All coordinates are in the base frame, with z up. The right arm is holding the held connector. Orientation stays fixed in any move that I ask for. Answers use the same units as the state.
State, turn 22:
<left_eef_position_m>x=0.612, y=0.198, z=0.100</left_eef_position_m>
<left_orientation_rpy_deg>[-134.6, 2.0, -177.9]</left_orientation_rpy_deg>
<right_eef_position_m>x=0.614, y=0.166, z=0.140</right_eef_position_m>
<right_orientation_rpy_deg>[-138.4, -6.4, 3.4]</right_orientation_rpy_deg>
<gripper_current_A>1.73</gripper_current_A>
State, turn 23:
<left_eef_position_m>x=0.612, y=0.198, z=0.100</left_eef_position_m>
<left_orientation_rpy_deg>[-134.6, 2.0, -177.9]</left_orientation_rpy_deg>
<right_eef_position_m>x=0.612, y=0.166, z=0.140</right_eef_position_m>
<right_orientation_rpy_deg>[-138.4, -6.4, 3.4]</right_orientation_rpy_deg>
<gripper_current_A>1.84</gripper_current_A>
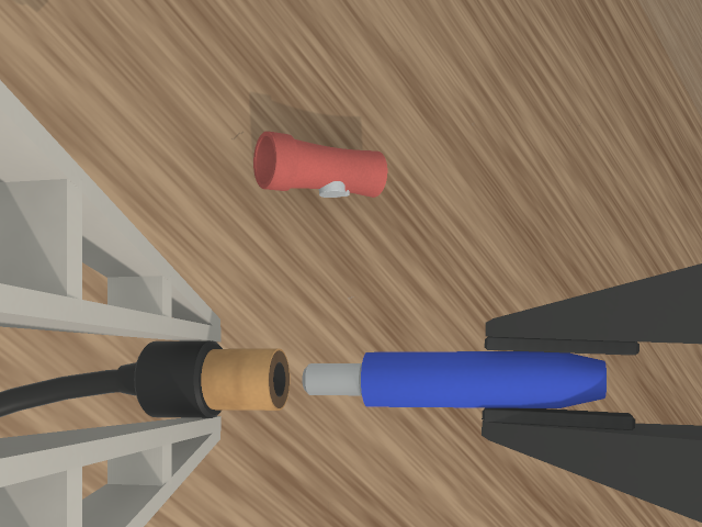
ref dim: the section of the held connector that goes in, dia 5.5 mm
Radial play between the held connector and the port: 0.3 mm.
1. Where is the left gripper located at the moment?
x=0.612, y=0.198, z=0.100
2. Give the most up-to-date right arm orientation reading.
[-138.4, -6.4, 3.4]
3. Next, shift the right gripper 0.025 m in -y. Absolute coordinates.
x=0.612, y=0.141, z=0.140
